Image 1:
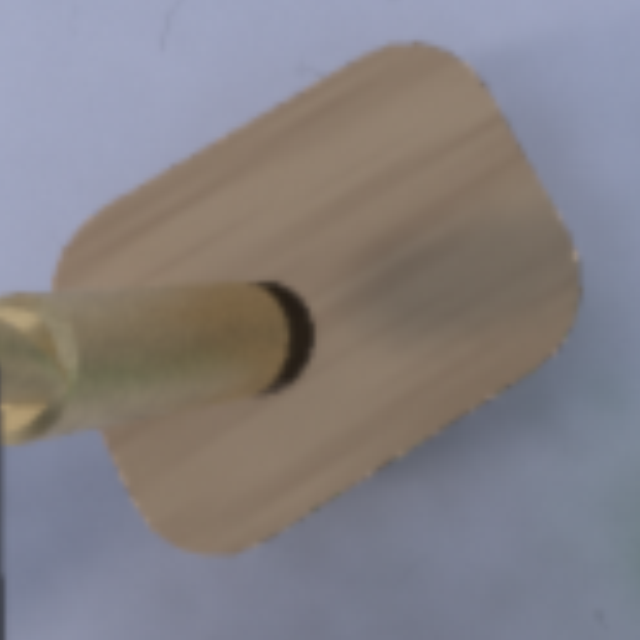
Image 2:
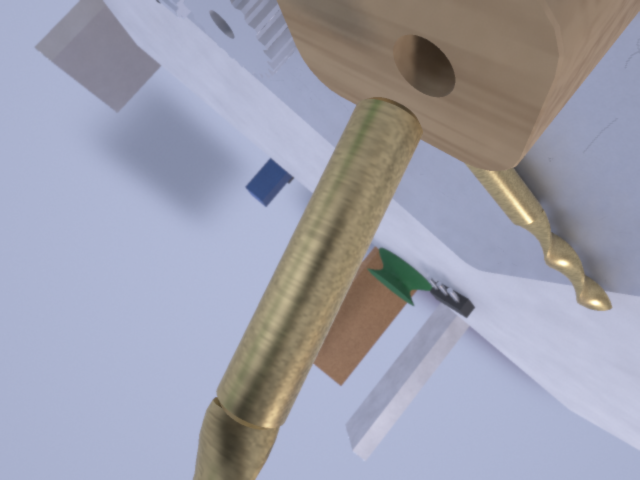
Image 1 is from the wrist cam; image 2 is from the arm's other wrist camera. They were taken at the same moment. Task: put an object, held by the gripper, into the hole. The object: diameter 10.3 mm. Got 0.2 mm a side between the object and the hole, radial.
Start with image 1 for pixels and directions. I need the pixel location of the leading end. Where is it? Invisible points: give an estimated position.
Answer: x=240, y=339
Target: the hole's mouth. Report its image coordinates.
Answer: x=260, y=338
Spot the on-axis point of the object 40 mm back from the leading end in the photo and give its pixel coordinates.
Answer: x=40, y=364
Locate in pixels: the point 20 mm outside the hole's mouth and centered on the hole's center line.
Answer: x=232, y=349
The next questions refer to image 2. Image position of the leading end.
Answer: x=391, y=114
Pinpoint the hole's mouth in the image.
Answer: x=423, y=68
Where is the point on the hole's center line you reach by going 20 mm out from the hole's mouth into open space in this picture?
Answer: x=333, y=173
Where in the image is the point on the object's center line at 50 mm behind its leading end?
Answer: x=233, y=442
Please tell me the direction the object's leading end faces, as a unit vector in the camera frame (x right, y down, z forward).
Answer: [0.44, -0.90, 0.05]
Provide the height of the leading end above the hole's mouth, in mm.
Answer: 8 mm
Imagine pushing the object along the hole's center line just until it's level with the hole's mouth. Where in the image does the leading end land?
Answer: x=427, y=73
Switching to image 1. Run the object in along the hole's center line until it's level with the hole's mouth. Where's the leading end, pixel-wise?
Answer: x=251, y=335
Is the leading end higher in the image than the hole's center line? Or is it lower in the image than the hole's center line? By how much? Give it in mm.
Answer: 0 mm
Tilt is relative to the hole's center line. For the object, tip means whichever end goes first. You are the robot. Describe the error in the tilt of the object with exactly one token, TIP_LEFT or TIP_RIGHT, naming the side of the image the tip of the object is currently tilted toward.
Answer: TIP_RIGHT
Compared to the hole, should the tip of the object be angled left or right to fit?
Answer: Left.
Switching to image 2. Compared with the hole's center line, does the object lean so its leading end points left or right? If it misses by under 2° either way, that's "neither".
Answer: left
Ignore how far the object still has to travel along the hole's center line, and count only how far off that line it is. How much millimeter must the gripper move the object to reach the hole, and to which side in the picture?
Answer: 1 mm to the left
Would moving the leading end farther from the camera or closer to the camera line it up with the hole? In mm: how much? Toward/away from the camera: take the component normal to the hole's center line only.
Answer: 0 mm
